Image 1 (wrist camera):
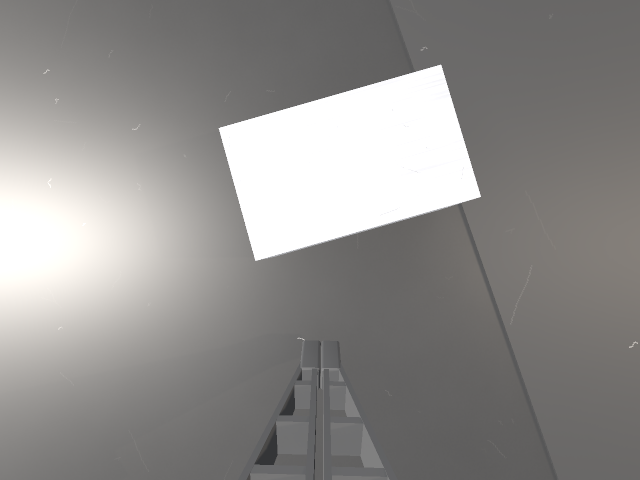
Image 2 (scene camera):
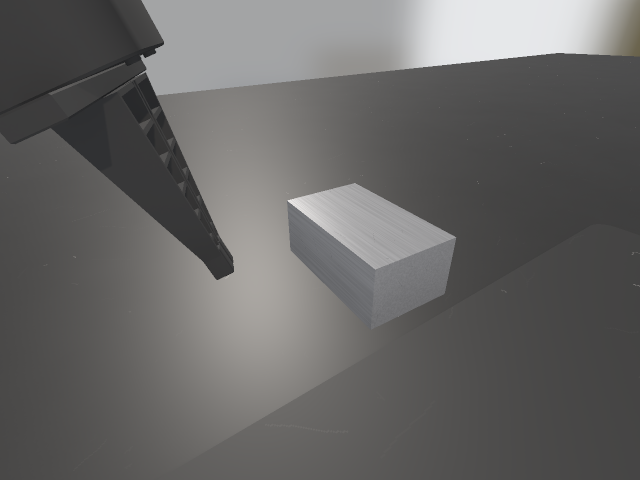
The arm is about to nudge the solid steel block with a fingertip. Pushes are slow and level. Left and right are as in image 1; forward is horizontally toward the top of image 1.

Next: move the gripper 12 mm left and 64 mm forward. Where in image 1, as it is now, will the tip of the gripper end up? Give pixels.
[291, 186]

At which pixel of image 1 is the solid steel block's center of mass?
[344, 175]

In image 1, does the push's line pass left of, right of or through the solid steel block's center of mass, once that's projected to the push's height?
Left of it

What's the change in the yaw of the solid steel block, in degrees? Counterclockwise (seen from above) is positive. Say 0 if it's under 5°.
-32

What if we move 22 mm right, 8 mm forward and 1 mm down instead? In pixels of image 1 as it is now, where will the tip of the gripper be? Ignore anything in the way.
[375, 328]

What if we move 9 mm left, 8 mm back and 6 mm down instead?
[299, 362]

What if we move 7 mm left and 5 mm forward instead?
[302, 337]
